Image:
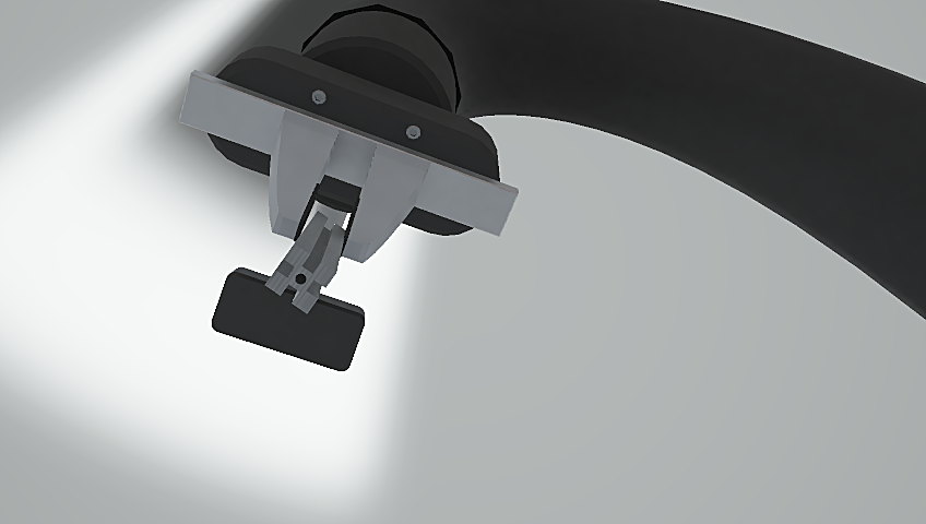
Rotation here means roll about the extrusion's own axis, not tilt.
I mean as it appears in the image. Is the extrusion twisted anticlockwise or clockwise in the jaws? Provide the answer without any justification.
Clockwise
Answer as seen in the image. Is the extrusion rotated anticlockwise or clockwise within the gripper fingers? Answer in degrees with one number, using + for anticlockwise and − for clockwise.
-16
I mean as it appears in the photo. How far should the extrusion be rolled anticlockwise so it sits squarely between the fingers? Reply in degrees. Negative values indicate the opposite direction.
16
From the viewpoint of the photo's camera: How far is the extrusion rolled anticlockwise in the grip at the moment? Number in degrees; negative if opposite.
-16
